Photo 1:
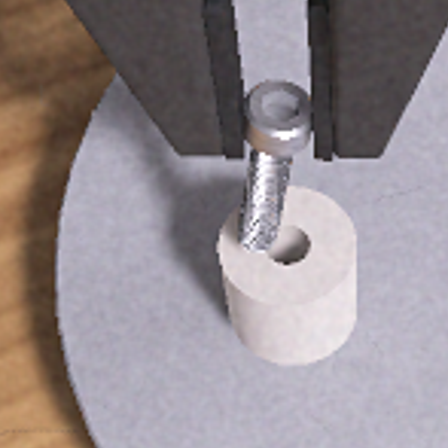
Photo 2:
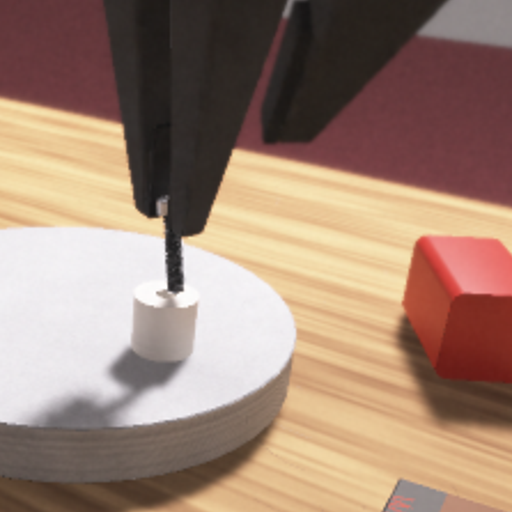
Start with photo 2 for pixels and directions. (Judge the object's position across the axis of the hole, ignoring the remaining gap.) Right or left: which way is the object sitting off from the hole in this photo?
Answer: right

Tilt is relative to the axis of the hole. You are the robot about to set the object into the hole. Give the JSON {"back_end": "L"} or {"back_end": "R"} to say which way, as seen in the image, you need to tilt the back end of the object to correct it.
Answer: {"back_end": "R"}

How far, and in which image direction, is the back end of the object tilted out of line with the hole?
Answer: 7° to the left

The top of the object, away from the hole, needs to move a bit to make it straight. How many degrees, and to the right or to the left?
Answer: 7° to the right

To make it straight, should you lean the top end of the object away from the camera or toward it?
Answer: toward

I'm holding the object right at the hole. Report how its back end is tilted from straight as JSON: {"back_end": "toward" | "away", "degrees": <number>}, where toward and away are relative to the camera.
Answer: {"back_end": "away", "degrees": 7}

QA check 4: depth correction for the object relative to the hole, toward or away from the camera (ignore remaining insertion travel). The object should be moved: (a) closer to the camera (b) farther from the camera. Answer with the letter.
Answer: b

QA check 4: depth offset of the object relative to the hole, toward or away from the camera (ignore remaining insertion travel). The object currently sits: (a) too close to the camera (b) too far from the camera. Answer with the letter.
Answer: a

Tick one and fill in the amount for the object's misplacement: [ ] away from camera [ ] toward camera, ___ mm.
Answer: Toward camera, 2.2 mm
